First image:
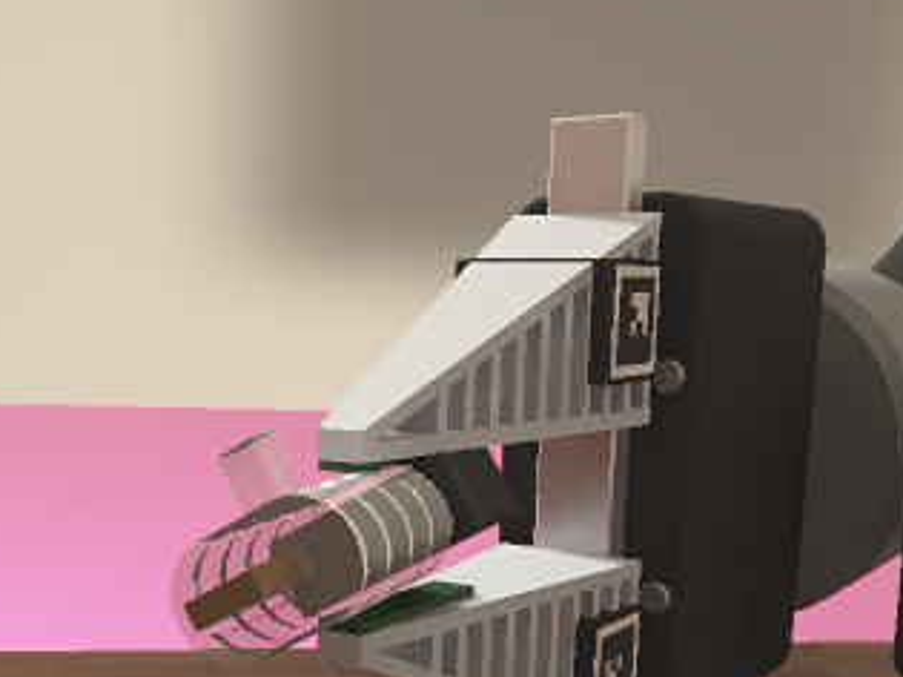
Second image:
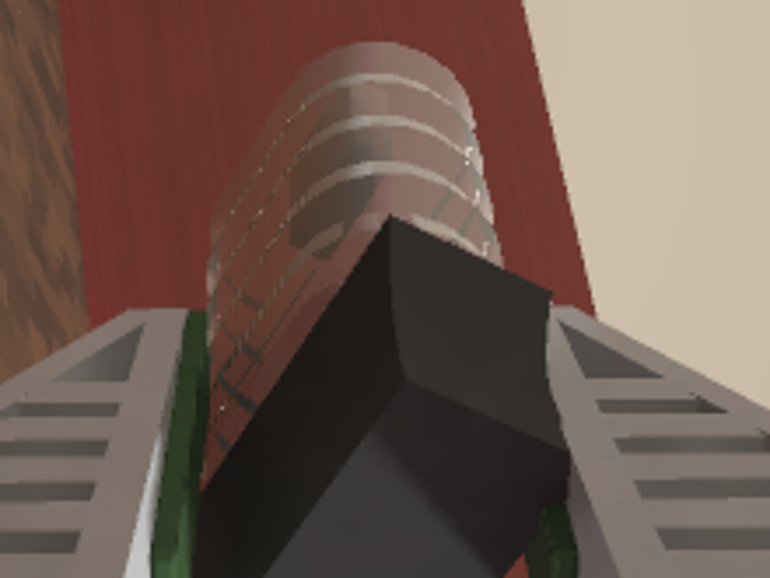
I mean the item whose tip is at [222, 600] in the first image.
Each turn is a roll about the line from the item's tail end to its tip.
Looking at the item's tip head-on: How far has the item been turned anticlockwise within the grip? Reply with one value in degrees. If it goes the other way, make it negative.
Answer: +30
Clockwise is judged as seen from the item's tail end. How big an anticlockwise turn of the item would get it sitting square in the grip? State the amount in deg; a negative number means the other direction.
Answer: +30
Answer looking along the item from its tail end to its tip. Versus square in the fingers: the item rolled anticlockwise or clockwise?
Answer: Clockwise
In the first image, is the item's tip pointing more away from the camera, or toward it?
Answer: Toward
